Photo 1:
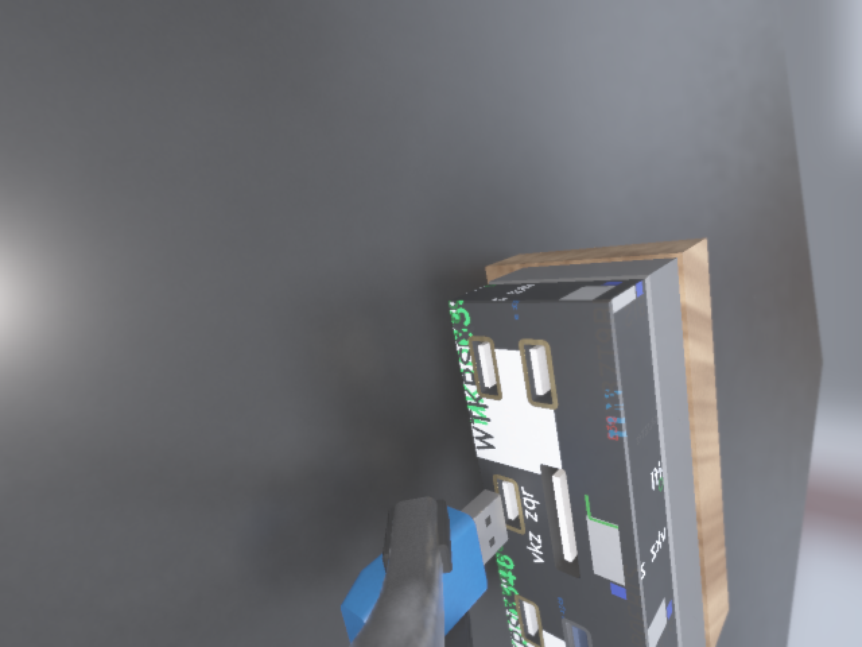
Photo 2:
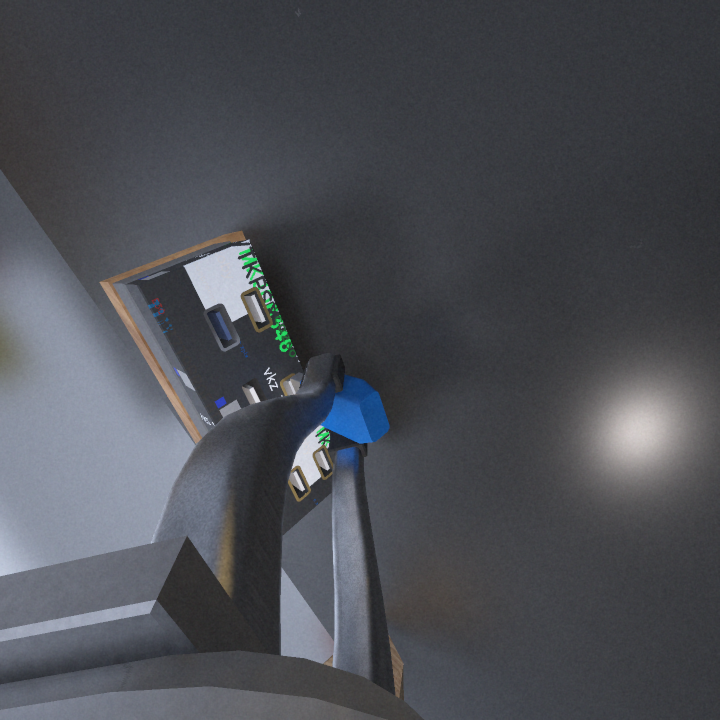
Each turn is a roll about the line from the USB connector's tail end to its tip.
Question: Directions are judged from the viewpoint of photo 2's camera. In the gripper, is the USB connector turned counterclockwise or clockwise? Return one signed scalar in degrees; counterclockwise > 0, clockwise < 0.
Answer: 0
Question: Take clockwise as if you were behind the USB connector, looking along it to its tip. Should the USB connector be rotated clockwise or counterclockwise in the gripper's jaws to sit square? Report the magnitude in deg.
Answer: 0 degrees
